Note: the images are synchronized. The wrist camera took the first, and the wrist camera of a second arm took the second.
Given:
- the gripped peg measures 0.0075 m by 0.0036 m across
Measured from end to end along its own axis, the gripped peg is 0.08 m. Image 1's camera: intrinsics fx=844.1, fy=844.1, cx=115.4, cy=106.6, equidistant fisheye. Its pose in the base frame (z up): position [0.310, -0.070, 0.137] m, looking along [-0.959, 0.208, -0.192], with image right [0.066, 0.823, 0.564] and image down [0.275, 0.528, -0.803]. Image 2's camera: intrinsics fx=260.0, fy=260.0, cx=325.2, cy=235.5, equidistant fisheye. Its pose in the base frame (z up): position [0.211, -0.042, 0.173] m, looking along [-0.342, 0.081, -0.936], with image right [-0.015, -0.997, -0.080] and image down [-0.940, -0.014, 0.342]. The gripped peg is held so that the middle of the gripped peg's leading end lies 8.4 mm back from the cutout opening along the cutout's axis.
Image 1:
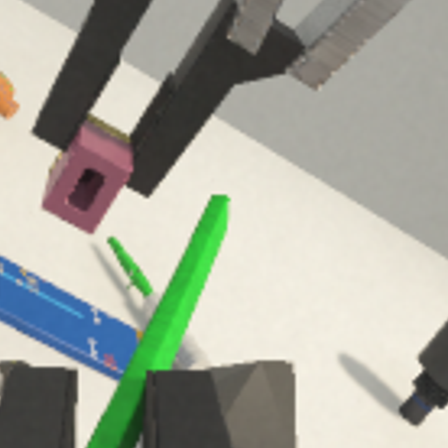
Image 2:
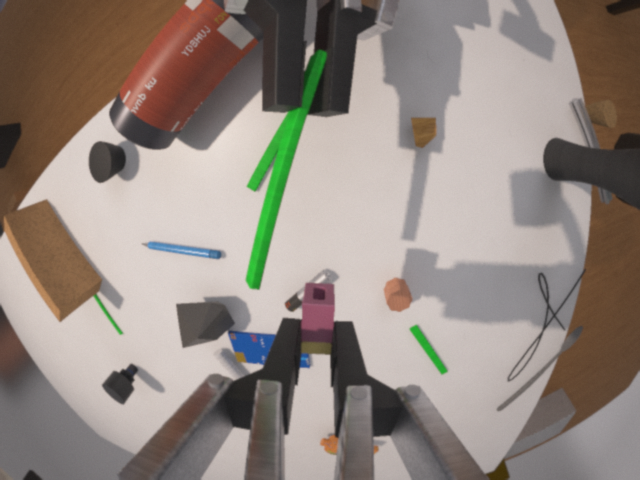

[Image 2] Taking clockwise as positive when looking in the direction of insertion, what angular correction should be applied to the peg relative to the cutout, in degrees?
28.7°
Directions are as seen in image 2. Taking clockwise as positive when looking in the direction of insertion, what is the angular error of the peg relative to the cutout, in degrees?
-28.7°
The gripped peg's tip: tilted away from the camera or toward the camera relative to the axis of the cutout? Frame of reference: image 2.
toward
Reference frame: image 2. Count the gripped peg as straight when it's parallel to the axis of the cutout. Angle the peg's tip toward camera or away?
away
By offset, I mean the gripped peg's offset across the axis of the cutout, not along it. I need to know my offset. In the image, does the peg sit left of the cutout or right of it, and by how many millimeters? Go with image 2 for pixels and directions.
Left of it, 24 mm
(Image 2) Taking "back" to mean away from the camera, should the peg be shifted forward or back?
back
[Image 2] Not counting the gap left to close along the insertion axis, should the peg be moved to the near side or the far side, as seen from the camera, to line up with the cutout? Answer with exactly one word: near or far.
far
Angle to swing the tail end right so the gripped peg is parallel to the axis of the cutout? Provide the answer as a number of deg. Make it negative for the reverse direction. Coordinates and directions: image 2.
-14.1
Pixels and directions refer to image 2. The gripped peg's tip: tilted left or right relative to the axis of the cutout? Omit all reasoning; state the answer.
left
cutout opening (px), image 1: (86, 190)
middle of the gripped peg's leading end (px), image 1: (219, 213)
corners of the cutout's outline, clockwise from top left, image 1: (86, 166), (107, 178), (85, 214), (64, 202)
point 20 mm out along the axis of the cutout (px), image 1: (82, 229)
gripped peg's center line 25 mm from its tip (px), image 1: (190, 277)
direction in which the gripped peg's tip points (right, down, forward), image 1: [0.29, -0.30, 0.91]
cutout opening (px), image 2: (319, 293)
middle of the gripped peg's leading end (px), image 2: (252, 284)
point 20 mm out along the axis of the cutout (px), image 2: (322, 243)
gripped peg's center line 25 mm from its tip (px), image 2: (269, 211)
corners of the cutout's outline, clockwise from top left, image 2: (313, 286), (325, 287), (325, 299), (312, 298)
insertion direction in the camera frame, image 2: [-0.06, 0.94, 0.34]
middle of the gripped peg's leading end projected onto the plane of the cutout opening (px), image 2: (254, 305)
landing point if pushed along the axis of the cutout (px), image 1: (214, 197)
